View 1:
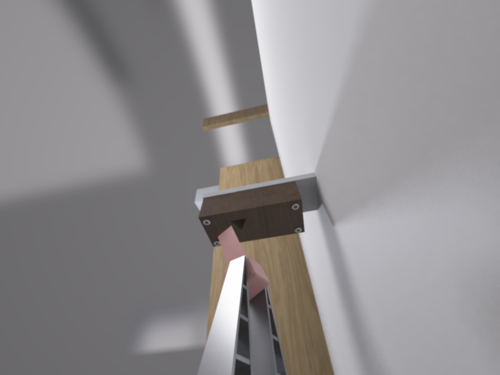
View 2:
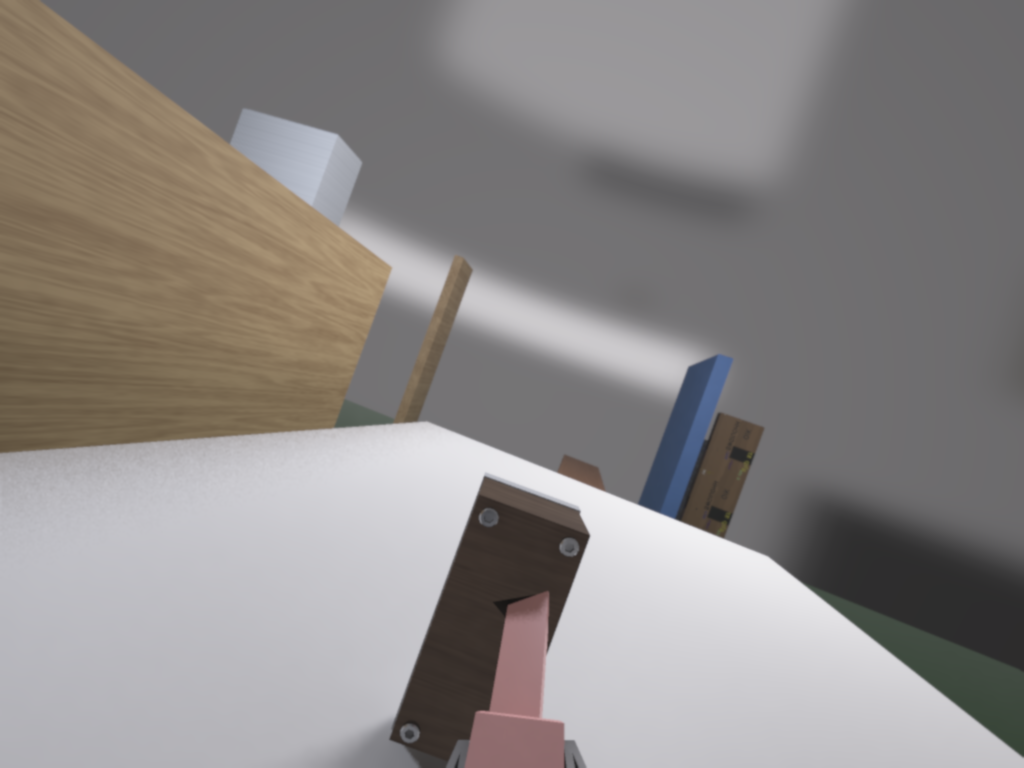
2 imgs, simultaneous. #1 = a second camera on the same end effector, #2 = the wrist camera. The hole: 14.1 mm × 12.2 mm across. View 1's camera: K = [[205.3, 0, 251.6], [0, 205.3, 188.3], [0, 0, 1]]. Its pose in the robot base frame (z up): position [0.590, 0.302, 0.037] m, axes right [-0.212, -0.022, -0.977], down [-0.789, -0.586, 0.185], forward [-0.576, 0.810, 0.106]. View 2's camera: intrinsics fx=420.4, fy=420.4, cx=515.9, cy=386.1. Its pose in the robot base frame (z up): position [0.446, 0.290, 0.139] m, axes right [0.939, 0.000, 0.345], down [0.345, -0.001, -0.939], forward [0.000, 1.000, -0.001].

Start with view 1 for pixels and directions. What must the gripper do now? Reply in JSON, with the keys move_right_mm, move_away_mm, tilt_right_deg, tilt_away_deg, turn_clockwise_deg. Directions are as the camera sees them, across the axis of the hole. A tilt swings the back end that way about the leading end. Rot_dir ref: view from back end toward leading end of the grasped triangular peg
{"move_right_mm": 9.1, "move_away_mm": -0.2, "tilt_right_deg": -20, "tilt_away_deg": 7, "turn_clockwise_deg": 20}
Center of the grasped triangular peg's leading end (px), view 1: (227, 233)
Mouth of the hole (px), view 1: (239, 223)
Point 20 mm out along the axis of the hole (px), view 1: (238, 242)
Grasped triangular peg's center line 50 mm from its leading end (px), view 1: (251, 288)
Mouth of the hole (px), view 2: (516, 610)
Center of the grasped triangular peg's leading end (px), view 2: (534, 606)
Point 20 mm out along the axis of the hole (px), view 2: (516, 649)
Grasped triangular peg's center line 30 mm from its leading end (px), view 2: (523, 717)
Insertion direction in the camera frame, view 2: [0.00, 0.00, 1.00]
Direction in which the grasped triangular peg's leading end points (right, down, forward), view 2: [0.13, -0.34, 0.93]
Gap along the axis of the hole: 12 mm
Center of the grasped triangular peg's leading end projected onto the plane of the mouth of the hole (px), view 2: (533, 587)
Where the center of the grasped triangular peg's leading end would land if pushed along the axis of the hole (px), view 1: (228, 222)
